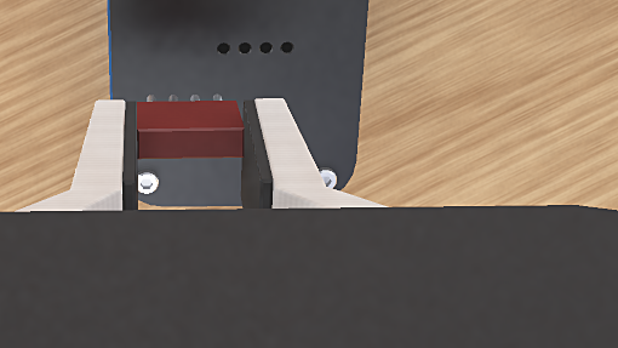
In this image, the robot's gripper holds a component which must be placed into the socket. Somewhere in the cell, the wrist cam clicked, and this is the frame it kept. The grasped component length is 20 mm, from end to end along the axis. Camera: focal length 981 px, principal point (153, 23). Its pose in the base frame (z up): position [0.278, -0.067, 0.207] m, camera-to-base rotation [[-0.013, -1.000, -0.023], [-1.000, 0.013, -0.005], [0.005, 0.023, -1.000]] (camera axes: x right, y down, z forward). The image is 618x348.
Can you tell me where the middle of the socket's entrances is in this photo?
(255, 48)

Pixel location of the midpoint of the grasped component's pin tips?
(184, 98)

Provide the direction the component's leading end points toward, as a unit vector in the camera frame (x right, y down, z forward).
[-0.02, -0.24, 0.97]

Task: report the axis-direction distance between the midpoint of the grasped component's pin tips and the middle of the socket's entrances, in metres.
0.0080

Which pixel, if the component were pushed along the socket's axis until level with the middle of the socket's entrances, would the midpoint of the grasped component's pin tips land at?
(182, 77)

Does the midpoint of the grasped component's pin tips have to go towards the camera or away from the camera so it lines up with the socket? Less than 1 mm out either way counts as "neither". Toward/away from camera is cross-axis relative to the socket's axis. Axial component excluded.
towards

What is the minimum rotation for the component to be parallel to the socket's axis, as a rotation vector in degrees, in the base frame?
[0, -8, 0]

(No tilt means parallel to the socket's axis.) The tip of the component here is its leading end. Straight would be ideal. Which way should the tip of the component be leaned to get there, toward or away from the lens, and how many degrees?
Toward the lens, 8°

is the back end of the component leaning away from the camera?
no

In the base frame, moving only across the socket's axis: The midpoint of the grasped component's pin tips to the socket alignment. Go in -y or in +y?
-y

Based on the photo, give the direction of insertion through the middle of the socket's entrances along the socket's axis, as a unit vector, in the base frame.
[0.35, 0.00, -0.94]
